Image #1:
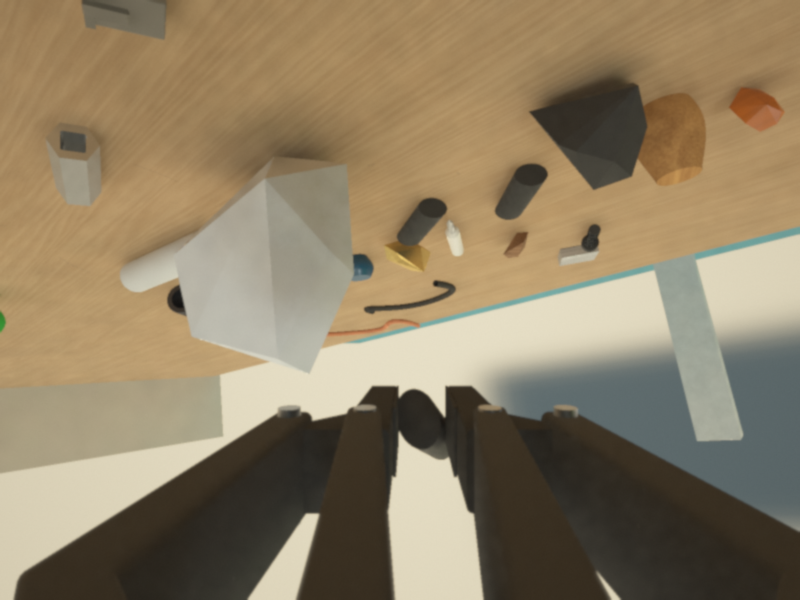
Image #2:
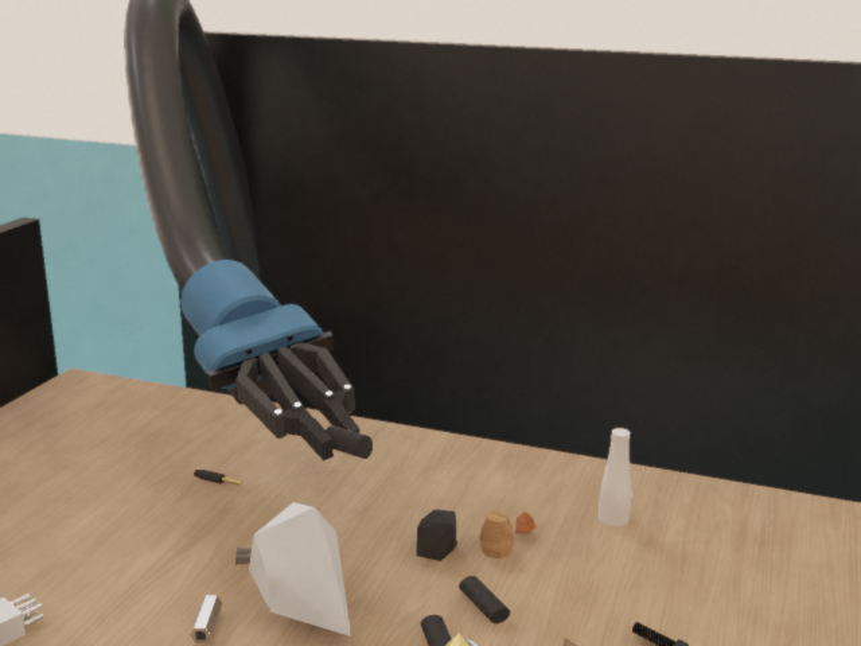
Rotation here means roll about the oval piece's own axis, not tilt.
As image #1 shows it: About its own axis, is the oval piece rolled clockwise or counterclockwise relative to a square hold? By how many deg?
counterclockwise, 17.5°
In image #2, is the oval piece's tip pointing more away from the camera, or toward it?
toward
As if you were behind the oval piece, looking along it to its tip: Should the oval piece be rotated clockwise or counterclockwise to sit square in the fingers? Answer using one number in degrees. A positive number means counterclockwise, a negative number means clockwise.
-17.5
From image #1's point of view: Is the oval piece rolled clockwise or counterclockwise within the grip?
counterclockwise
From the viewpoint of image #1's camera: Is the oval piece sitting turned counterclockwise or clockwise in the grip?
counterclockwise
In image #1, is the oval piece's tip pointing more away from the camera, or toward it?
away
